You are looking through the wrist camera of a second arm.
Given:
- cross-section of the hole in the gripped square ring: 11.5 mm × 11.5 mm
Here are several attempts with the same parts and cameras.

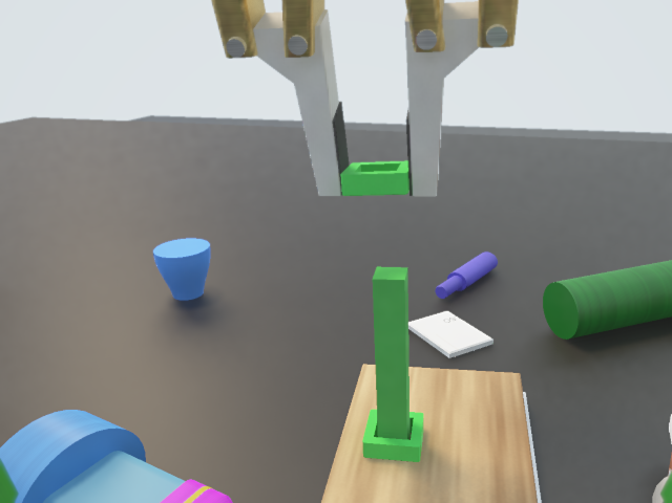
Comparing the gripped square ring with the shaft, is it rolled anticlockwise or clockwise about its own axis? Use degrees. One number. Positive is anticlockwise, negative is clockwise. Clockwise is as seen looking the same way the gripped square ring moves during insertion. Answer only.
0

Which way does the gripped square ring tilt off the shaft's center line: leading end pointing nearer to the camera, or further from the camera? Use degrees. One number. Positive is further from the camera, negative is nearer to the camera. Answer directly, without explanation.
-3

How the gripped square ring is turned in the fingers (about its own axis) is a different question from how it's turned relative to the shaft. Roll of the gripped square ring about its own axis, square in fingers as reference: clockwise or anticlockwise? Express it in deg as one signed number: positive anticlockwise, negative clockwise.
0
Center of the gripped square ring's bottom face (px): [379, 188]
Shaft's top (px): [390, 273]

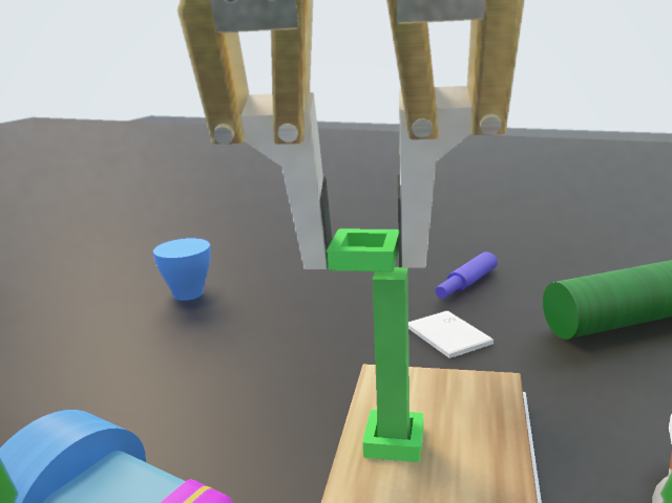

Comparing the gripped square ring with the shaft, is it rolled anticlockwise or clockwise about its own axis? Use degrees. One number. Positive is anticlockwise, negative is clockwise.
1

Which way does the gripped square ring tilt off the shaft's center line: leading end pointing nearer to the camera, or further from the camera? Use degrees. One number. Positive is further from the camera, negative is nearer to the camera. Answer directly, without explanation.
0

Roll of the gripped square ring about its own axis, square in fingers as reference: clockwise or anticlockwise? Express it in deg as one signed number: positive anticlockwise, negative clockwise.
-6
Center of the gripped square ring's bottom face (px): [365, 259]
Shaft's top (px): [390, 273]

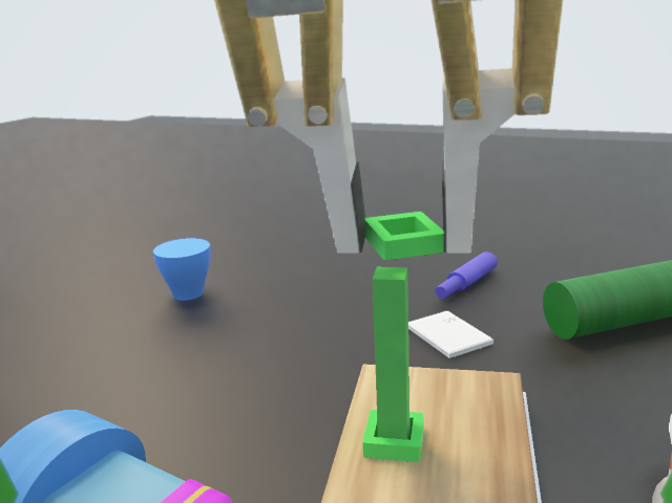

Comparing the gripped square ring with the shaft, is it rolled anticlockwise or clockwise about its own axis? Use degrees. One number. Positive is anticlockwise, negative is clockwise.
26

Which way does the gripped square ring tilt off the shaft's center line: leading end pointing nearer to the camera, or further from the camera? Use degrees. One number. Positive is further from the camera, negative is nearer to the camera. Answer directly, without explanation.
3

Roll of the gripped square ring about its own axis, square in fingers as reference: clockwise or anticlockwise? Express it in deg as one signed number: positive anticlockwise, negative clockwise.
26
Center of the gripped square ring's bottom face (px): [403, 244]
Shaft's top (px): [390, 273]

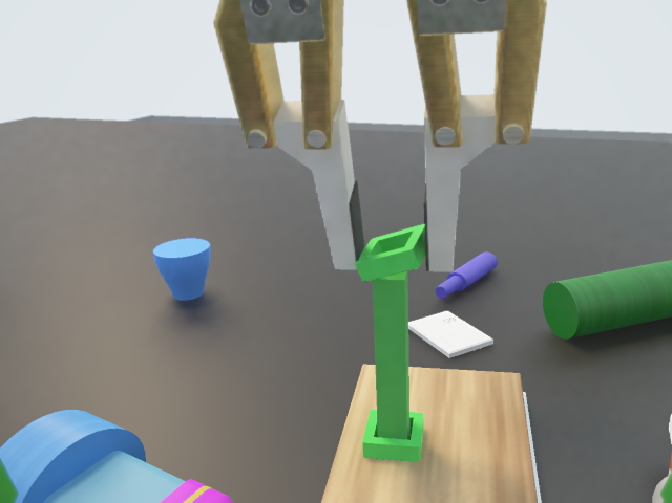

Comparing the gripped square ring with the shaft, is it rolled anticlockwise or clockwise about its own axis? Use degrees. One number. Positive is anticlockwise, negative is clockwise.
-9

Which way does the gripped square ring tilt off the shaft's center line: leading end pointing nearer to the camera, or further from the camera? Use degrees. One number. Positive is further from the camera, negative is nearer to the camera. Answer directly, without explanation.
-1

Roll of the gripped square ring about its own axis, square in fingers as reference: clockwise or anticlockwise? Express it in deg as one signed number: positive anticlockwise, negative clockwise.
-8
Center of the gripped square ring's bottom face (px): [398, 261]
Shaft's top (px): [390, 273]

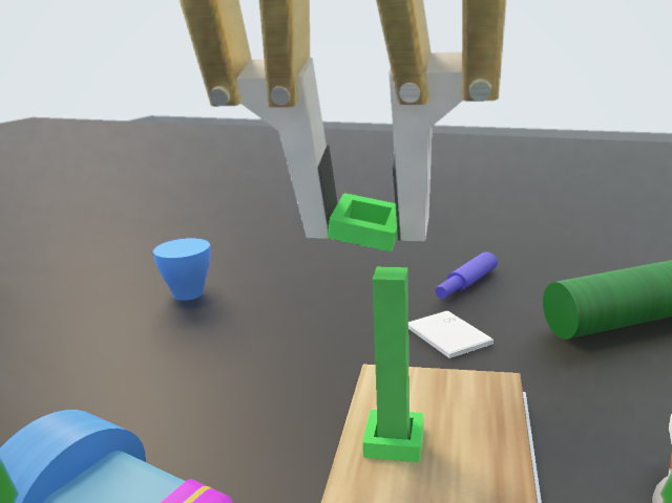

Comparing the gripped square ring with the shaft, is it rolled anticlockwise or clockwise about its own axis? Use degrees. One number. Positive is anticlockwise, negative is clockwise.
-2

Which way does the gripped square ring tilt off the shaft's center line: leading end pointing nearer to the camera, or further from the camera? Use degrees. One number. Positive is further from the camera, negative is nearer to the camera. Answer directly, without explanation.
9

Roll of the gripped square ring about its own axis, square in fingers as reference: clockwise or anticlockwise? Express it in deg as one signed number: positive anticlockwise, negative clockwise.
-1
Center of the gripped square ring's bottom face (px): [365, 230]
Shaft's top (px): [390, 273]

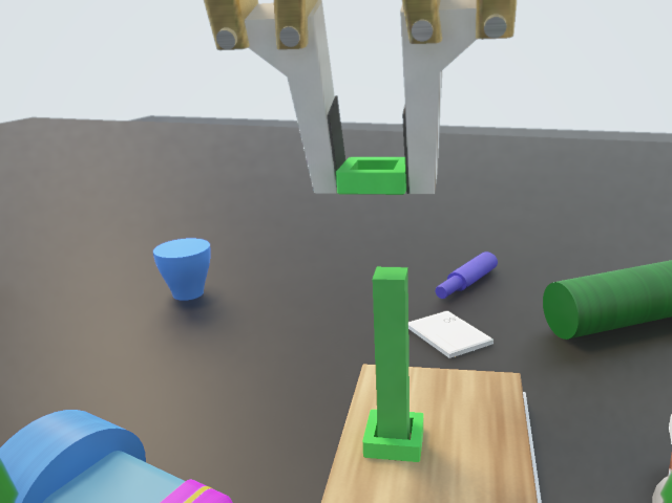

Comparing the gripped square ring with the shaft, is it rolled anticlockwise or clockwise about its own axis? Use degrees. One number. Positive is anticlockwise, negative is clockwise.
-1

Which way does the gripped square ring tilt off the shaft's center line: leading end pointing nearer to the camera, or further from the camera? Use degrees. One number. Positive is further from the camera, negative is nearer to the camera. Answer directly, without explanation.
0

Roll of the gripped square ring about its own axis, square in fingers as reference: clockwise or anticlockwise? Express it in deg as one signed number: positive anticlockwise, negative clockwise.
0
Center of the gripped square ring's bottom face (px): [375, 185]
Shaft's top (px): [390, 273]

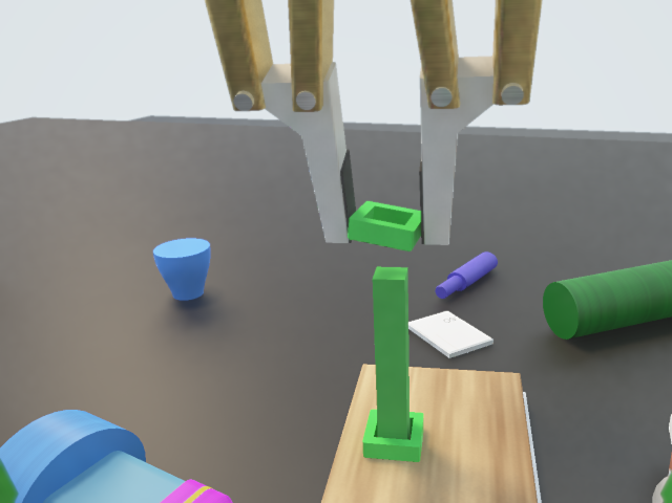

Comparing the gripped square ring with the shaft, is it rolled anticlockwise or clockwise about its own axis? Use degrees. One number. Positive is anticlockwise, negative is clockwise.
-7

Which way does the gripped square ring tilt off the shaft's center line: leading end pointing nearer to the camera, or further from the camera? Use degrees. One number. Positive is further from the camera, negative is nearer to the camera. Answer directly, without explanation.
1

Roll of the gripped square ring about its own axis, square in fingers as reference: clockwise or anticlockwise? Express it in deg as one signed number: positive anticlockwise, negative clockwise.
-7
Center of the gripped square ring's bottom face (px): [386, 235]
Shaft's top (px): [390, 273]
